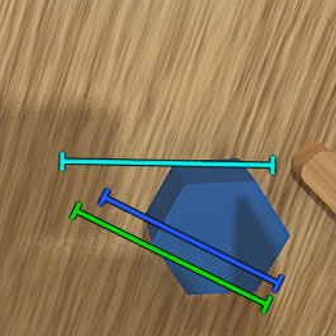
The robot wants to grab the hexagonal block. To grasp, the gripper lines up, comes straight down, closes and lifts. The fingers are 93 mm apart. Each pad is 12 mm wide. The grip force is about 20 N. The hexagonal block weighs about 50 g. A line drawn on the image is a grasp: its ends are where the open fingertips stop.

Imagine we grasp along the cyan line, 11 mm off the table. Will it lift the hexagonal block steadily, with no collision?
No
